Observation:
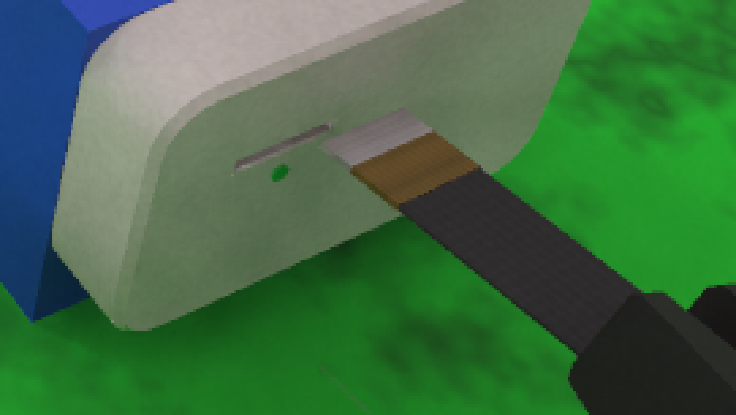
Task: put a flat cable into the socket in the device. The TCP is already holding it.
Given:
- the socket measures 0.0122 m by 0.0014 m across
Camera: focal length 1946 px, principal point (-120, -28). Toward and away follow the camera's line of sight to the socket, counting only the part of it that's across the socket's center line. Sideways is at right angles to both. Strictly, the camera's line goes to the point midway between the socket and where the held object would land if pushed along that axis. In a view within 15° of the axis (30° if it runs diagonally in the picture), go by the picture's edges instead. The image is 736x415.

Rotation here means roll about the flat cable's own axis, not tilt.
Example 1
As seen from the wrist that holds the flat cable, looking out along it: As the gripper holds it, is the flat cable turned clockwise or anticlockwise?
anticlockwise
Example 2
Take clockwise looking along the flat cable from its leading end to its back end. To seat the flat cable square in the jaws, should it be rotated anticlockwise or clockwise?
anticlockwise
